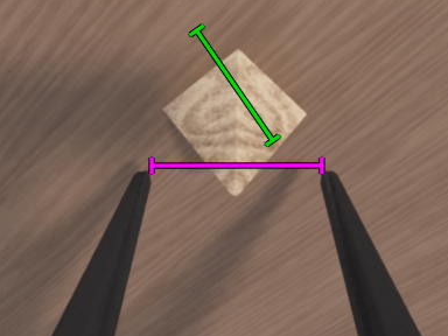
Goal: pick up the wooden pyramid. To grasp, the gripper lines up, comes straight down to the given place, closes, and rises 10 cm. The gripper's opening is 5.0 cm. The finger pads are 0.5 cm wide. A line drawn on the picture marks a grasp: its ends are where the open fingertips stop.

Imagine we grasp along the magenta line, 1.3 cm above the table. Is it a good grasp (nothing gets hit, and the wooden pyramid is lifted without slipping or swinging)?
No.
